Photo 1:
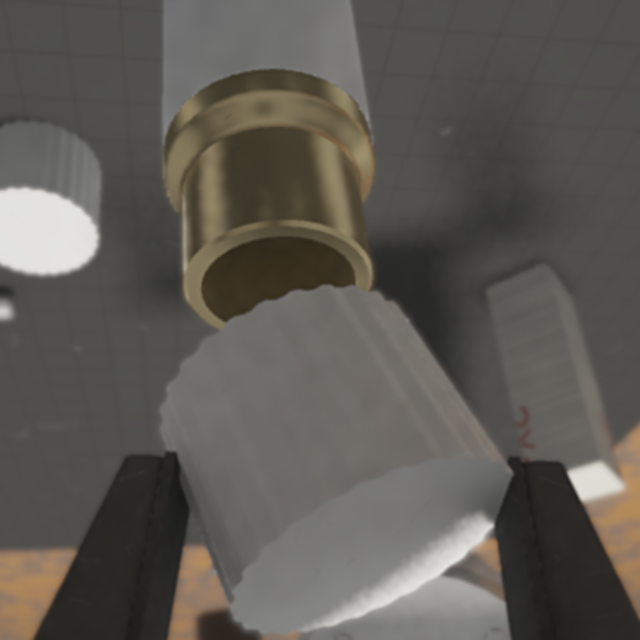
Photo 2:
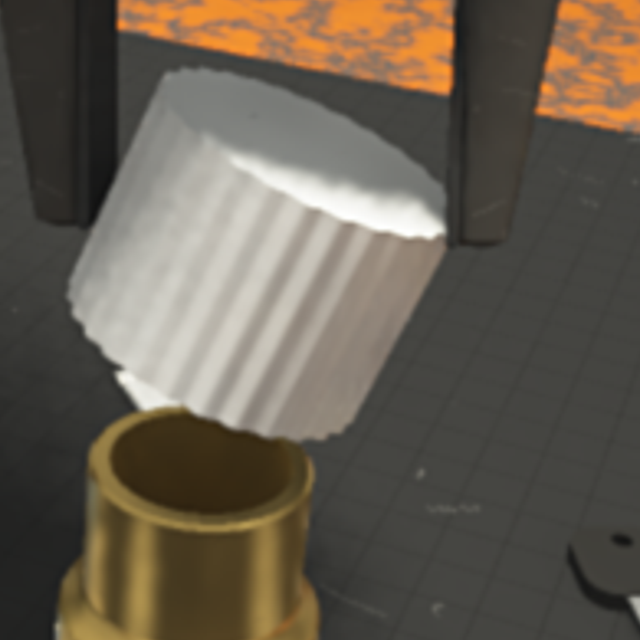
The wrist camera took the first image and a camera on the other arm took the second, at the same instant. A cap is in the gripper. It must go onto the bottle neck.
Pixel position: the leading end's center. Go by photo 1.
x=289, y=389
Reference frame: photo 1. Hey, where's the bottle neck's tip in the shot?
x=278, y=288
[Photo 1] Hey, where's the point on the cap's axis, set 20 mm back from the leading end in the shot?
x=372, y=547
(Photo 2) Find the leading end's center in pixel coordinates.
x=213, y=345
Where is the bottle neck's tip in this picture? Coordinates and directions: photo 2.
x=201, y=461
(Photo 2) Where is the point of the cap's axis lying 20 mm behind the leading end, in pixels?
x=307, y=155
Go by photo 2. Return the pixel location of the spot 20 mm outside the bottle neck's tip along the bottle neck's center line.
x=216, y=272
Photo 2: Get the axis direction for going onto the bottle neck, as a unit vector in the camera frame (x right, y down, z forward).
[-0.06, 0.90, 0.44]
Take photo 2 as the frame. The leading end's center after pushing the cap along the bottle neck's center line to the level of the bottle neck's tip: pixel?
x=203, y=464
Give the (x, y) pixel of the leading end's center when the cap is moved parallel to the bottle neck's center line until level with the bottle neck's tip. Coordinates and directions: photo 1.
x=281, y=291
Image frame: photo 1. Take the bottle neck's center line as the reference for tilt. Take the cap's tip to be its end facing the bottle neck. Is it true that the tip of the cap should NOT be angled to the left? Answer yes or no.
yes
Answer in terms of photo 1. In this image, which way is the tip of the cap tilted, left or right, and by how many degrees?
Left, 19 degrees
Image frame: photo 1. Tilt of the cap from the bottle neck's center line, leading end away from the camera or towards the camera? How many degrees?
Away, 7°
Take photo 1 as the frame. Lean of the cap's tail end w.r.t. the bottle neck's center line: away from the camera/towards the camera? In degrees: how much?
Towards, 7°
